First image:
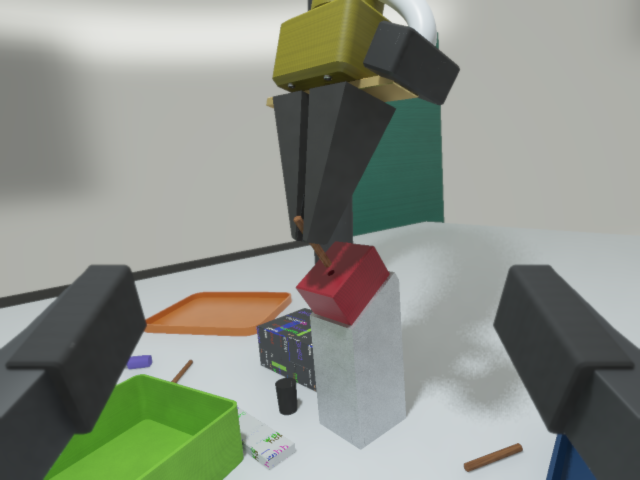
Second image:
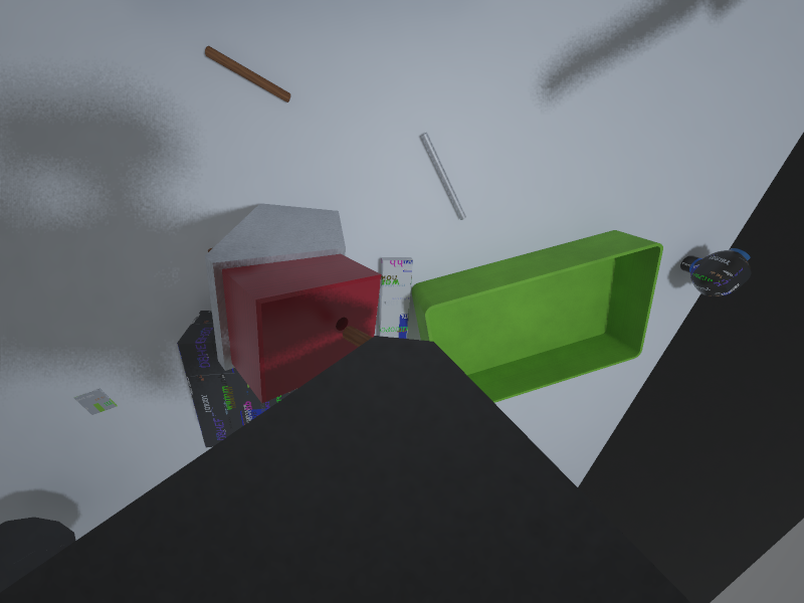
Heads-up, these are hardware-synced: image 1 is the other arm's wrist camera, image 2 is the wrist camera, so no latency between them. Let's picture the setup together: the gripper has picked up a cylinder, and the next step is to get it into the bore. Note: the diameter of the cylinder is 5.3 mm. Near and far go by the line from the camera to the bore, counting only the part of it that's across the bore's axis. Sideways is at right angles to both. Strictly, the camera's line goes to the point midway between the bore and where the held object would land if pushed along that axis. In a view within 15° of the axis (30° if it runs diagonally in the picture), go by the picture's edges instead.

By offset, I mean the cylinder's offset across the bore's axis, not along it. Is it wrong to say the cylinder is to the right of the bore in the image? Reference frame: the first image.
No

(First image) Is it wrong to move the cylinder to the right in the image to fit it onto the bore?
Yes

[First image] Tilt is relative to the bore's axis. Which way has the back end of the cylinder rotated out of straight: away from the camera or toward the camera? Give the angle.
Toward the camera, 5°

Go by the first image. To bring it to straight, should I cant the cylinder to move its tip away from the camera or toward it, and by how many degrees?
Tip toward the camera, 5°

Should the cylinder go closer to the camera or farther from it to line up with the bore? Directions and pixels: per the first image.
Closer
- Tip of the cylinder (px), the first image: (328, 265)
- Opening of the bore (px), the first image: (331, 272)
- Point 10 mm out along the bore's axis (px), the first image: (324, 262)
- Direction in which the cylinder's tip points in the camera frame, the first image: [0.46, 0.69, 0.56]
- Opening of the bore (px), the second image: (342, 323)
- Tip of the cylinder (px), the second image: (347, 332)
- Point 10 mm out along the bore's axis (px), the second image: (358, 335)
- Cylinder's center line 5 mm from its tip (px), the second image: (356, 337)
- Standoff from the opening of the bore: 5.9 mm
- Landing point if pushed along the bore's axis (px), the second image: (338, 325)
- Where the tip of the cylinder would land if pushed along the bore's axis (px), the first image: (332, 271)

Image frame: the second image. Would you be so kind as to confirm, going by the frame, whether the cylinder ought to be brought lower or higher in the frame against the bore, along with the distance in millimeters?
Higher, 1.3 mm

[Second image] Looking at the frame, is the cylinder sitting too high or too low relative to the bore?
Too low
